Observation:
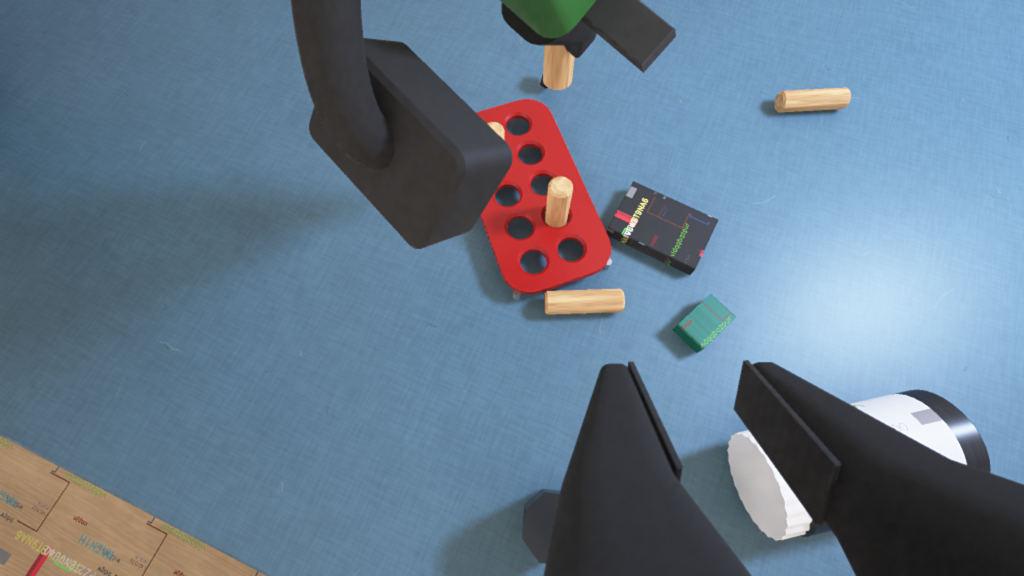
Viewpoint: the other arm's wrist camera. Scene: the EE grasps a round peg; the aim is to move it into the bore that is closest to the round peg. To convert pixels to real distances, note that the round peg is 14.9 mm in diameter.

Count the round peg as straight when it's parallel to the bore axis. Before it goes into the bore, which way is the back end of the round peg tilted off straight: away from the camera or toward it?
The back end is tilted 5° away from the camera.
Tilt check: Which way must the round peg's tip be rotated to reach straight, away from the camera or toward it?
The tip must be rotated 5° away from the camera.
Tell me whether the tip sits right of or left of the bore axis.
right
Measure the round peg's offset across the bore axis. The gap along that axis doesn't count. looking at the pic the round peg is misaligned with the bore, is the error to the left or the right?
to the right
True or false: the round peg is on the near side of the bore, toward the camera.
False
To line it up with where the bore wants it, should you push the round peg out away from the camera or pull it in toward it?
Pull in
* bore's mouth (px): (543, 182)
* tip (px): (557, 81)
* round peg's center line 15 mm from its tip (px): (559, 57)
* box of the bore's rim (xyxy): [530, 171, 555, 194]
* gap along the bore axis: 89.2 mm
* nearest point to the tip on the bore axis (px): (550, 88)
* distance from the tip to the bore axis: 5.6 mm
